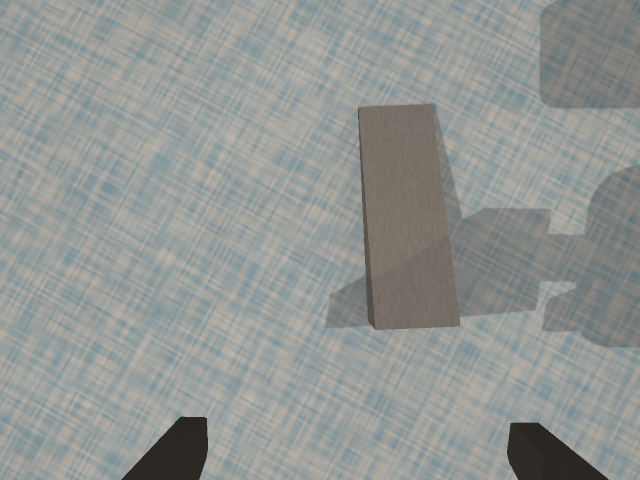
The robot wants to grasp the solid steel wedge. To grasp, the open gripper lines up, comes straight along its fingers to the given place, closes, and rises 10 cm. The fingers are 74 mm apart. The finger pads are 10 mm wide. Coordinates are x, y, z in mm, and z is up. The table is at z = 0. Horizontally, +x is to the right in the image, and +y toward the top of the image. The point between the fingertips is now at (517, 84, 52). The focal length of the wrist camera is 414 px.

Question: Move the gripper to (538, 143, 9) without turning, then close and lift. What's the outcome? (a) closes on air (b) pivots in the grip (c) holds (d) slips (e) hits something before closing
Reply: c
